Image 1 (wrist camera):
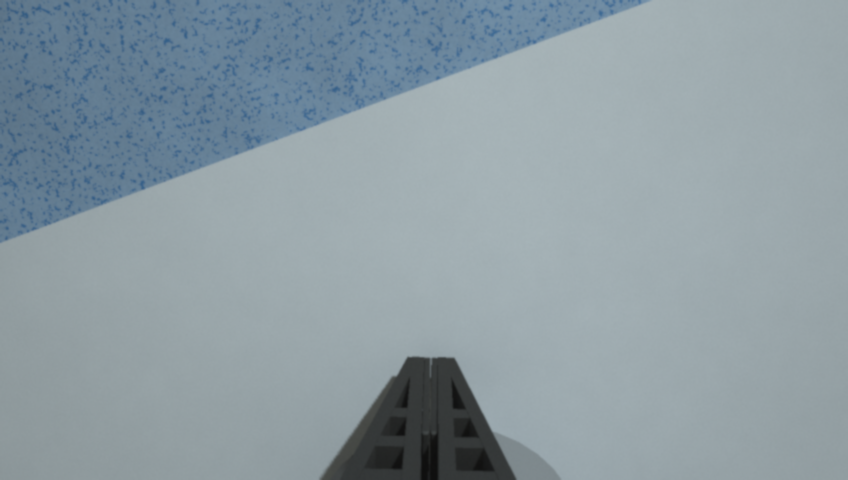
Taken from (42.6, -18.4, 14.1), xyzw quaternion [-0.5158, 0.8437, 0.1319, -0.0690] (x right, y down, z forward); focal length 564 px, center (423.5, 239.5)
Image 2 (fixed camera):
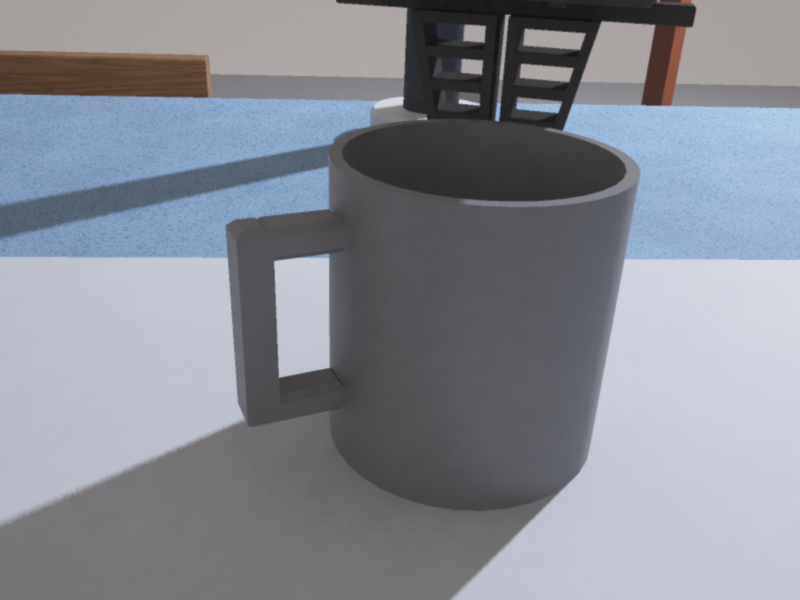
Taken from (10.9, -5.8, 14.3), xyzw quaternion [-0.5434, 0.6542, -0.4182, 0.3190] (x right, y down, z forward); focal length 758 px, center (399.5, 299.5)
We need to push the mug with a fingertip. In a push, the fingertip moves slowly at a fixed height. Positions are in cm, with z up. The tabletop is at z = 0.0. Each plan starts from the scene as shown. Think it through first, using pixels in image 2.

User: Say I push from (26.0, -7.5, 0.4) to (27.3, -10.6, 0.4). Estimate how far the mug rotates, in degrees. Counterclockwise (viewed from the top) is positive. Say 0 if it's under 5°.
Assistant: Center of mass: (450, 323)
Path: (323, 511) to (428, 467)
Looking along the push, its line passes 1.9 cm right of the center of mass.
Pushing on the right turns it counterclockwise.
Answer: 12

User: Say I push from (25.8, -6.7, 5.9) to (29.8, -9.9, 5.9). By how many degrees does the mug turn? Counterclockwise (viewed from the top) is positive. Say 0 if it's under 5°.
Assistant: Center of mass: (450, 323)
Path: (286, 334) to (391, 256)
Looking along the push, its line passes 1.4 cm left of the center of mass.
Pushing on the left turns it clockwise.
Answer: -6

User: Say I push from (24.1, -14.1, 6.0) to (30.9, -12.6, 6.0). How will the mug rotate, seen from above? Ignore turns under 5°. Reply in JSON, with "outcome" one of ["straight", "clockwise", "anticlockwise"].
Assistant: Center of mass: (450, 323)
Path: (627, 346) to (475, 236)
Looking along the push, its line passes 1.1 cm right of the center of mass.
Pushing on the right turns it counterclockwise.
Answer: {"outcome": "anticlockwise"}
